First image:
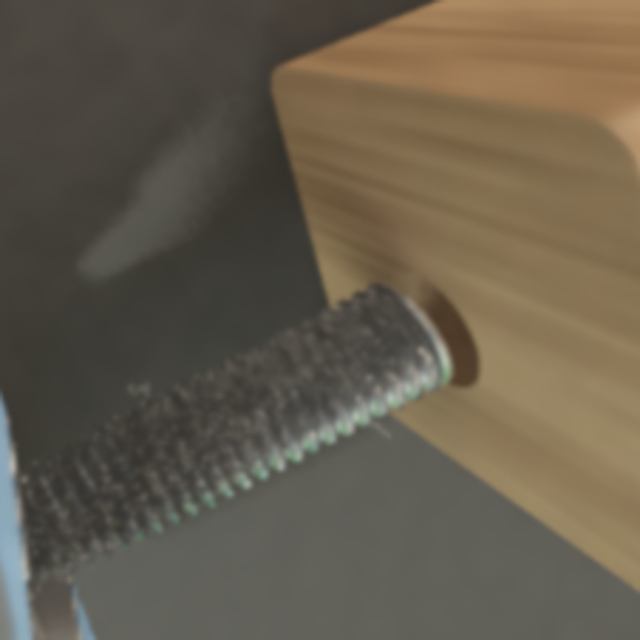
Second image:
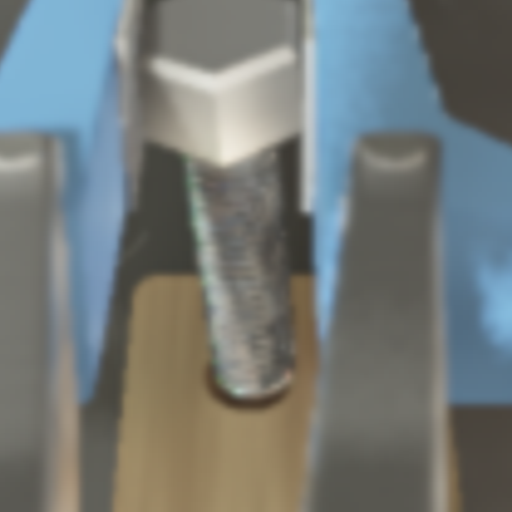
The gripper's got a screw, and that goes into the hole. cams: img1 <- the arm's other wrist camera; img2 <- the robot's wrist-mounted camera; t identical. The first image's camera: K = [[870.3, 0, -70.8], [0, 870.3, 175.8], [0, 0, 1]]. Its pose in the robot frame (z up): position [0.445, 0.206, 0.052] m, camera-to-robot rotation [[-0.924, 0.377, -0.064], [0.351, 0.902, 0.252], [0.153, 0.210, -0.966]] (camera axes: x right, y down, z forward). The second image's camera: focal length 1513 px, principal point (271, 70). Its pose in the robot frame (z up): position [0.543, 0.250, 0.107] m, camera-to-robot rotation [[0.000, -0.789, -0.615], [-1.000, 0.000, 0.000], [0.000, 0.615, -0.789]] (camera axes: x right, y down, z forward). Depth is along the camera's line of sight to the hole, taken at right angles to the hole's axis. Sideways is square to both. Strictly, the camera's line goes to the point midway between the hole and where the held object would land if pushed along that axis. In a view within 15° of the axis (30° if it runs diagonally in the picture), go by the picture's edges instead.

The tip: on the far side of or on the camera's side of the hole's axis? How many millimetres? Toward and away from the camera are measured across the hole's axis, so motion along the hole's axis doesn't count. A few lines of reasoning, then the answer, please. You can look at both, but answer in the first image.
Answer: The first image: tip at (410, 332), hole at (431, 329)
The second image: tip at (254, 365), hole at (249, 375)
Let g be the gap along the axis, d the offset away from the first image's camera, and s the offset downward in the first image
s ≈ -0.5 mm
In the first image it looks 1.5 mm out along the axis: 0.89 g + 0.45 d = 1.5
In the second image it looks 0.6 mm across the axis (right is positive): -0.57 d - 0.82 s = 0.6
Solving: g = 1.9 mm, d = -0.3 mm
=> Camera's side, 0.3 mm
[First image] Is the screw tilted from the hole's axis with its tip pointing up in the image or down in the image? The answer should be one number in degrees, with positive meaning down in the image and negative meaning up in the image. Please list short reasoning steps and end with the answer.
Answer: Tip at (410, 332)
30 mm back along its center line: (100, 492)
If it were straight, that would be at (91, 471)
The difference has a component of 22.6 px down in the image
At about 12.85 px/mm, that's 22.6 / 12.85 = 1.8 mm
Its tail end leans asin(1.8 / 30) = 3° that way, so its tip points up in the image
=> -3
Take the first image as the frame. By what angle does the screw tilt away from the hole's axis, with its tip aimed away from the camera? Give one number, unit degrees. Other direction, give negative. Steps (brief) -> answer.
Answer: If it were straight, the screw would be seen about 64° from end-on
It's seen about 66° from end-on
Its tail end leans 66 - 64 = 2° away from the camera, so its tip points towards the camera
=> -2
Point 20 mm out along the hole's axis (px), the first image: (222, 420)
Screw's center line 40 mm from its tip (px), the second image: (225, 101)
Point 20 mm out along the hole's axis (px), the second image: (247, 254)
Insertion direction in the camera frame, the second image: [0.00, 0.79, 0.61]
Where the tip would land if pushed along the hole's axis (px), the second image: (254, 376)
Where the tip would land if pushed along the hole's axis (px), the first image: (430, 323)
